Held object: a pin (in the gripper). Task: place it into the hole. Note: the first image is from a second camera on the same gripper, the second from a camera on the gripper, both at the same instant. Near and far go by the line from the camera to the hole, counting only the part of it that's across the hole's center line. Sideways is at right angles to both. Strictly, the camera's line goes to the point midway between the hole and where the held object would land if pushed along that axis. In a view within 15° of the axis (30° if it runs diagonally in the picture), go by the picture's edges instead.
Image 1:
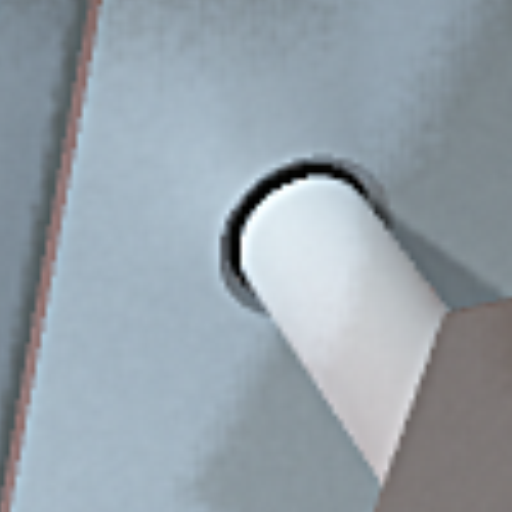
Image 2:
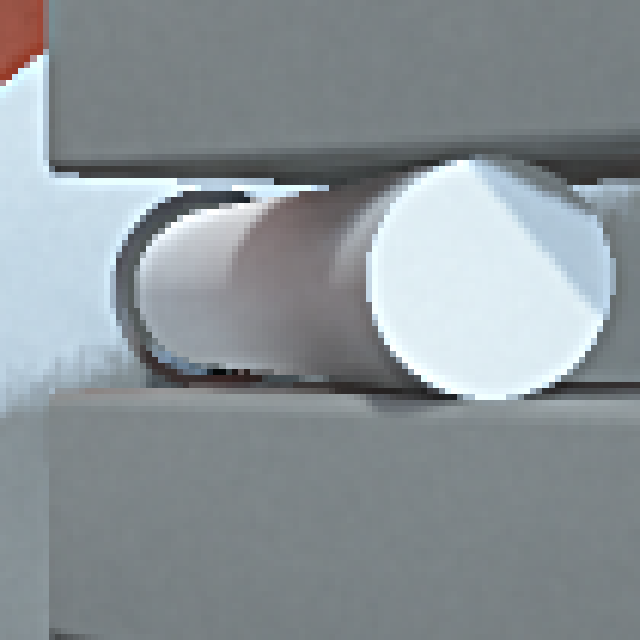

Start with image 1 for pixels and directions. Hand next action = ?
It's lined up and straight, so push it straight in.
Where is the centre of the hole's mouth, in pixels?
(305, 239)
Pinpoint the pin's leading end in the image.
(305, 239)
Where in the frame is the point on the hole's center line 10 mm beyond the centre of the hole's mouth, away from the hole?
(374, 337)
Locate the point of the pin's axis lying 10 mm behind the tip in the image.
(375, 338)
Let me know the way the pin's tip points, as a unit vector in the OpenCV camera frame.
[-0.21, -0.61, 0.76]
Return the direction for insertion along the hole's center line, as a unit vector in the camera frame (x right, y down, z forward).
[-0.21, -0.61, 0.76]
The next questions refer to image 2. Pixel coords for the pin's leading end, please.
(214, 288)
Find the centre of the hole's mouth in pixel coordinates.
(213, 289)
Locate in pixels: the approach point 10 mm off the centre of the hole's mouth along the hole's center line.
(248, 288)
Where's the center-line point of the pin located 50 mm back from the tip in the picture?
(459, 279)
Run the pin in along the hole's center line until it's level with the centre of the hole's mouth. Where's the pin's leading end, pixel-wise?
(213, 288)
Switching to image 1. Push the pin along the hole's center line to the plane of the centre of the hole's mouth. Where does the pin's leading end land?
(304, 238)
